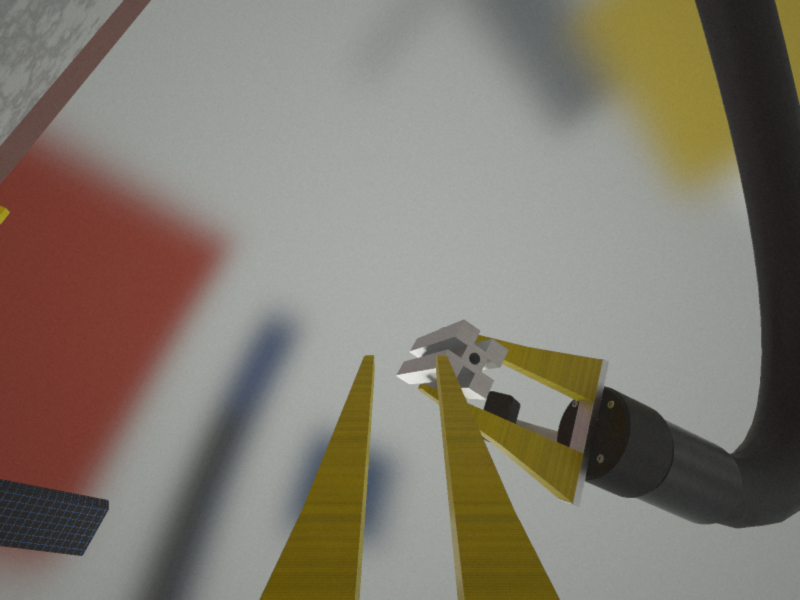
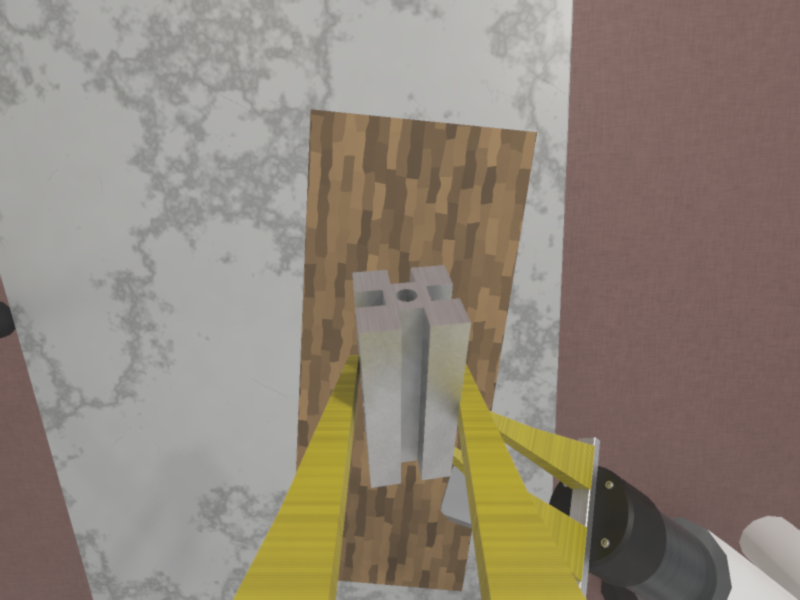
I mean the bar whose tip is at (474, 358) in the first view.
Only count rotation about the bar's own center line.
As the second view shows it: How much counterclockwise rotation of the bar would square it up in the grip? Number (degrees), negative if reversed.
-9
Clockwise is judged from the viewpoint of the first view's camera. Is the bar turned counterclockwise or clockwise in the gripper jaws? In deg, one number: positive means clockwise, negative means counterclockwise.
9
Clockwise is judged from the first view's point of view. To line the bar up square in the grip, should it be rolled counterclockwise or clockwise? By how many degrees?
counterclockwise, 9 degrees
